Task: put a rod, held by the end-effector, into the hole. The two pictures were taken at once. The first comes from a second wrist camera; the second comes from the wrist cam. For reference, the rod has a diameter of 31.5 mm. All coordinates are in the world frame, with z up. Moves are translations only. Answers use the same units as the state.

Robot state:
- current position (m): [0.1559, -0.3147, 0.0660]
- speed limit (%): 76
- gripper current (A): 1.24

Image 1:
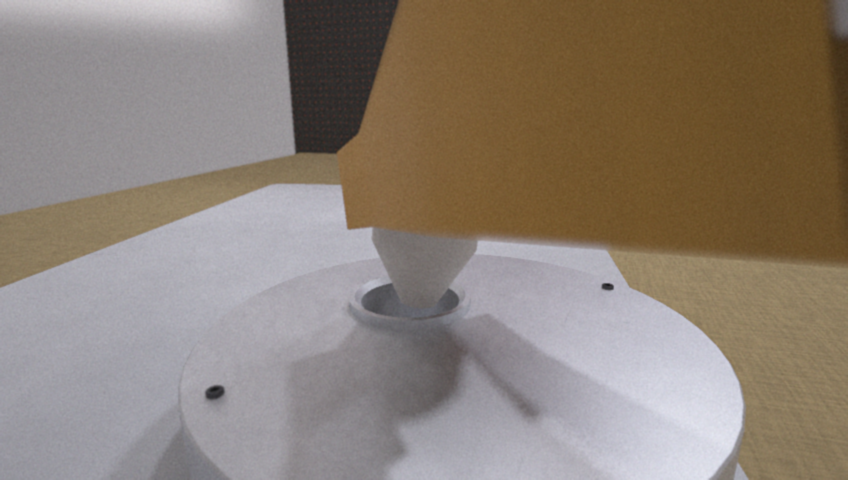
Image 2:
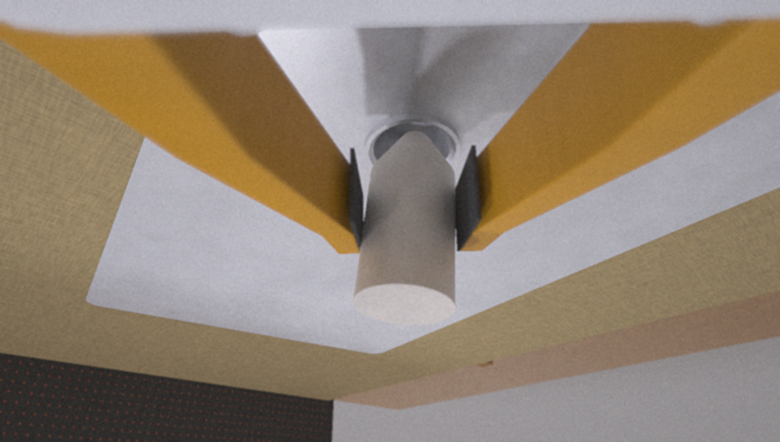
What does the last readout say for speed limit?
76%
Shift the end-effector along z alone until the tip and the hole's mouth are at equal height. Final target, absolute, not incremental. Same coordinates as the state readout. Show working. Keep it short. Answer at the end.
Now at [0.1559, -0.3147, 0.0660]
Move by [0.0000, 0.0000, -0.0007]
x: 0.1559 + 0.0000 = 0.1559
y: -0.3147 + 0.0000 = -0.3147
z: 0.0660 - 0.0007 = 0.0653
So: [0.1559, -0.3147, 0.0653]
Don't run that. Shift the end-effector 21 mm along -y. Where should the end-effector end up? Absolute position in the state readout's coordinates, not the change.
[0.1559, -0.3357, 0.0660]
